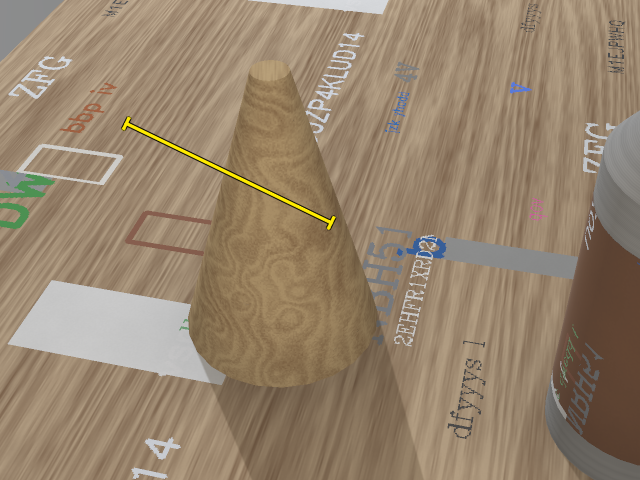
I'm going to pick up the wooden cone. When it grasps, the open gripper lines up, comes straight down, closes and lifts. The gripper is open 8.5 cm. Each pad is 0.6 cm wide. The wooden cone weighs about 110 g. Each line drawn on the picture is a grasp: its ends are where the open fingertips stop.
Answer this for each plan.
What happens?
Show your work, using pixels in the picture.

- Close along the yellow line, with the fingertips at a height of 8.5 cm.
Open fingertips: (126, 123) and (331, 222)
Way in: clear.
Between the pads: nothing. They close 1.1 cm to the side of it.
Answer: The fingers miss it, and close on air.
